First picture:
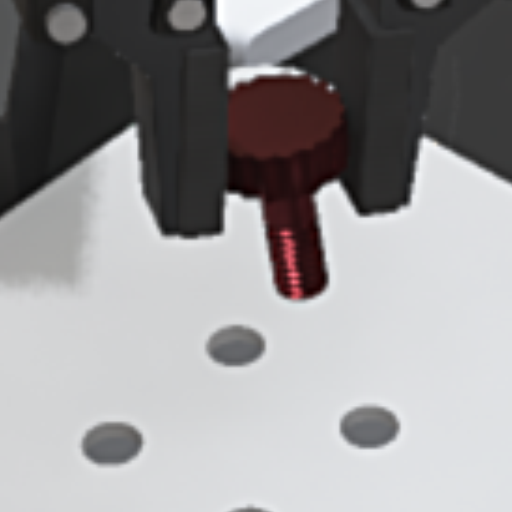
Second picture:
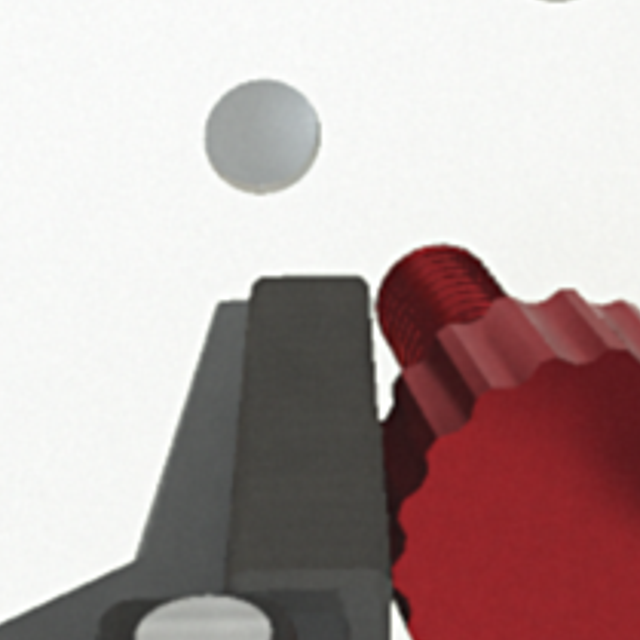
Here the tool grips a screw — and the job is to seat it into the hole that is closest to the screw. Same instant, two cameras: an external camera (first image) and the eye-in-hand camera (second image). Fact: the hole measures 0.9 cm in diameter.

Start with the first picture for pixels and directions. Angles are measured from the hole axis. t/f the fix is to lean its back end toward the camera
true
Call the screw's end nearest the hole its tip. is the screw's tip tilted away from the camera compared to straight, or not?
no
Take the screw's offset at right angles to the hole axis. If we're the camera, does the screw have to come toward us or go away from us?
toward us
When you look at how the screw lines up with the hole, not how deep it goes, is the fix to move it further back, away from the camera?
No
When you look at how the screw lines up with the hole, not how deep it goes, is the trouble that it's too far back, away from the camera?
Yes
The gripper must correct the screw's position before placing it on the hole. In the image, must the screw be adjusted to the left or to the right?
To the right
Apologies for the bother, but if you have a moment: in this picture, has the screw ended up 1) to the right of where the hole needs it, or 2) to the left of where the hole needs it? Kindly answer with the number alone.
2
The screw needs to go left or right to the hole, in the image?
Right
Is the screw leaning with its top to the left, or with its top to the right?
Top to the left
